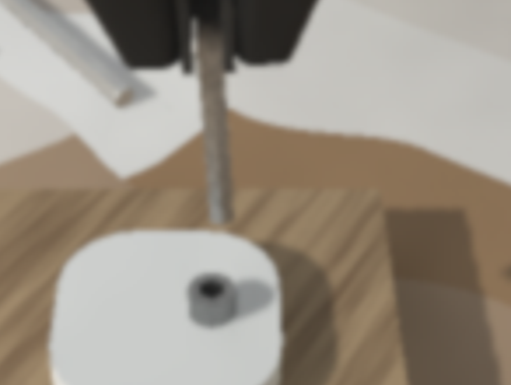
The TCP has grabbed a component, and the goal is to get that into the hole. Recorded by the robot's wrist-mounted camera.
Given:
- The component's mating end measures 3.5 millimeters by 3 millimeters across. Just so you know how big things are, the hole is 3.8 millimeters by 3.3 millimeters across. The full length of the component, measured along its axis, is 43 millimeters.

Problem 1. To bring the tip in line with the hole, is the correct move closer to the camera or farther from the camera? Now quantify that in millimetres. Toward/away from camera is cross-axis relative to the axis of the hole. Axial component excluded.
Closer, 0.7 mm
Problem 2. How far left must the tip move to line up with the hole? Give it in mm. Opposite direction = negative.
1.5
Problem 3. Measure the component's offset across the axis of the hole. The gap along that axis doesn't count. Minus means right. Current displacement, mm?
-1.5 mm
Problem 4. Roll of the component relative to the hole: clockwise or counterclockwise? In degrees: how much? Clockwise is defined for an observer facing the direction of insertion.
Unclear from this view: somewhere between 30 degrees clockwise and 16 degrees counterclockwise. I'd look again from closer, or from another side.
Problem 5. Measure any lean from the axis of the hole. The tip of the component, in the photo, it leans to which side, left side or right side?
right
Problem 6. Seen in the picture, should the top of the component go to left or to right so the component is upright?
right
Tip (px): (222, 217)
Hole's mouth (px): (211, 289)
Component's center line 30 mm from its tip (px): (207, 21)
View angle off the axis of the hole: 46 degrees
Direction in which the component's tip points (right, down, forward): [0.03, 0.68, 0.73]
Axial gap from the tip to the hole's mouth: 12.1 mm
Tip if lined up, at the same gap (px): (210, 220)
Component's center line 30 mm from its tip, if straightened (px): (221, 12)
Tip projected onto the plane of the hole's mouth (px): (222, 285)
